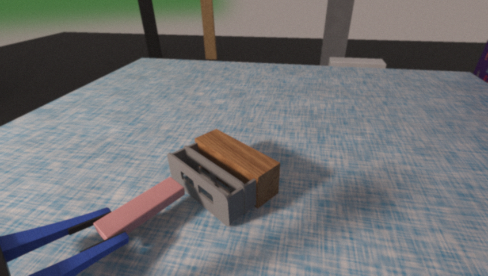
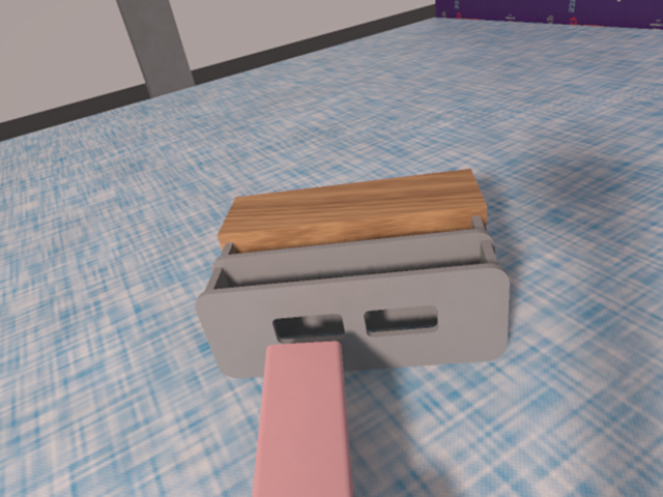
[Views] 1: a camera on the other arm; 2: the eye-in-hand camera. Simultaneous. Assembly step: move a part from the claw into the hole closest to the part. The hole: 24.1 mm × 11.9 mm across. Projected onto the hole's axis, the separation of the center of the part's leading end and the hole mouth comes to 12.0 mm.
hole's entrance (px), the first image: (187, 180)
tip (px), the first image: (177, 185)
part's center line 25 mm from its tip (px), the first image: (156, 198)
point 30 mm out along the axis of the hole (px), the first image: (161, 194)
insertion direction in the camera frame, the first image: [0.71, -0.38, 0.59]
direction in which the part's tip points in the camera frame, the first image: [0.64, -0.42, 0.65]
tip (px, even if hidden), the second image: (304, 354)
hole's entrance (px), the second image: (309, 329)
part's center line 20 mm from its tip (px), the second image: (304, 405)
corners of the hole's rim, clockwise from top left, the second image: (270, 318), (341, 312), (346, 339), (278, 344)
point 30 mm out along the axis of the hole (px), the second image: (298, 399)
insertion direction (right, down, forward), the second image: [0.06, -0.55, 0.84]
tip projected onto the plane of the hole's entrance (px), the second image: (308, 329)
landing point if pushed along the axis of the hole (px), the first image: (187, 180)
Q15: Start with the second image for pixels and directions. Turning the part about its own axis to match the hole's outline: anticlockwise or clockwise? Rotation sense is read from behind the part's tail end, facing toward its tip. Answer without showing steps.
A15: anticlockwise
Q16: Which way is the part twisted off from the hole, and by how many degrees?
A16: Clockwise, 7°
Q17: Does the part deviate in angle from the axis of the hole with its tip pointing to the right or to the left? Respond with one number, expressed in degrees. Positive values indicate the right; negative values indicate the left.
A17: -6
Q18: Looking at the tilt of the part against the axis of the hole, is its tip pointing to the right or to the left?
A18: left
